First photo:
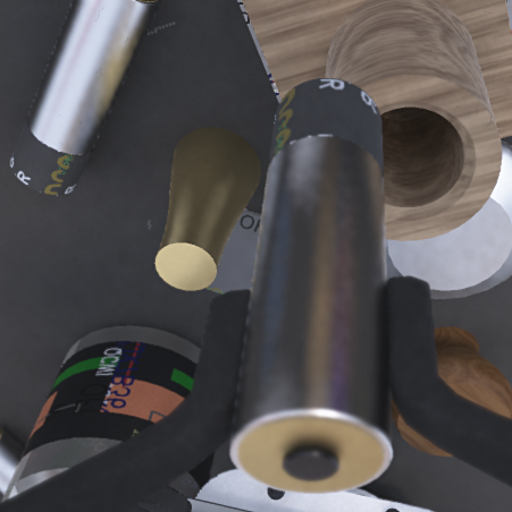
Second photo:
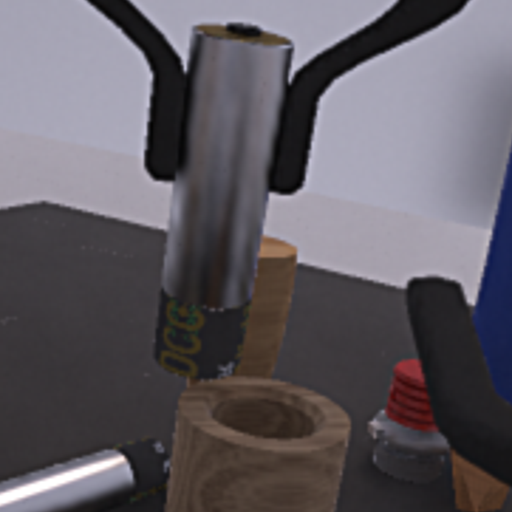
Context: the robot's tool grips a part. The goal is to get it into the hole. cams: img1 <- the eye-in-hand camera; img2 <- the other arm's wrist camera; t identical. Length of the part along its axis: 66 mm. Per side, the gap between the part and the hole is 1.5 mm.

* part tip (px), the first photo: [328, 125]
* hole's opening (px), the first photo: [409, 165]
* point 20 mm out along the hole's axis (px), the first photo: [413, 225]
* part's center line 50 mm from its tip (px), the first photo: [316, 354]
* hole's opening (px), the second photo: [264, 410]
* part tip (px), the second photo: [196, 359]
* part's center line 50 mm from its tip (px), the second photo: [231, 119]
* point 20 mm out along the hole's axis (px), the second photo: [280, 316]
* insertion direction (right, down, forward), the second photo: [-0.13, 0.93, 0.34]
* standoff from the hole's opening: 5.4 mm
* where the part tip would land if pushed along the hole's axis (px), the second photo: [193, 382]
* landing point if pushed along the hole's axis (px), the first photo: [330, 111]

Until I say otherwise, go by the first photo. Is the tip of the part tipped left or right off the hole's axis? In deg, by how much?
0°

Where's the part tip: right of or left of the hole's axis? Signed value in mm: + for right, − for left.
-14.4

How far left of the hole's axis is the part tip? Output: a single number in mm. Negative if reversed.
+14.4

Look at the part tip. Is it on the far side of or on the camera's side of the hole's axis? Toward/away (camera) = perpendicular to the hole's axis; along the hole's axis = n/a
camera's side

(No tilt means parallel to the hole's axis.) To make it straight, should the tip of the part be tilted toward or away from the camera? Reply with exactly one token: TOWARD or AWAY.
AWAY

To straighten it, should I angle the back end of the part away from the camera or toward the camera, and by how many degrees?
Toward the camera, 7 degrees
